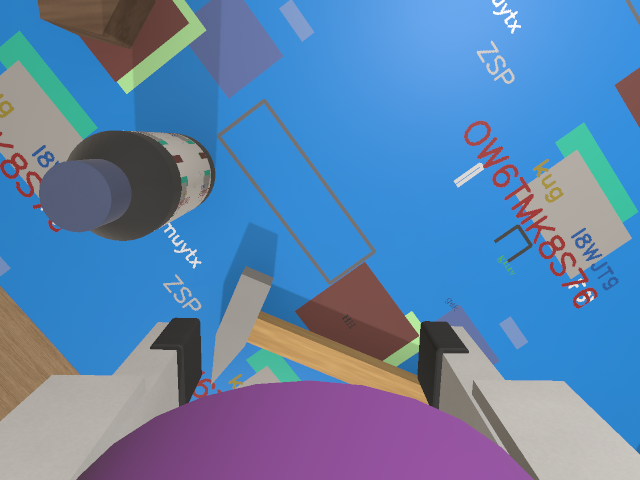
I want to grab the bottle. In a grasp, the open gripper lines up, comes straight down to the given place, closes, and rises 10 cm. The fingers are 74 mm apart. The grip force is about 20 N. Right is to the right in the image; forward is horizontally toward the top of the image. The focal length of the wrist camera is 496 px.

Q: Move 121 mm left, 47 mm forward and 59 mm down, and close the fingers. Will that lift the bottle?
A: No

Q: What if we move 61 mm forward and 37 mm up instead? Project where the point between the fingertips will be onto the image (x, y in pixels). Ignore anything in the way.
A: (308, 177)

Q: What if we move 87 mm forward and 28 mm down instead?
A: (309, 91)

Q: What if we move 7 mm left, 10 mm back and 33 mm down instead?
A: (294, 338)

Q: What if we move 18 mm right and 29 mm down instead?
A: (355, 319)

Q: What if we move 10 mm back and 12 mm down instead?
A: (310, 361)

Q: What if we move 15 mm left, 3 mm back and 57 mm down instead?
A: (278, 303)

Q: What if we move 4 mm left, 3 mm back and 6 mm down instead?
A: (299, 350)

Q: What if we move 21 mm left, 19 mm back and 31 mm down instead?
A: (259, 361)
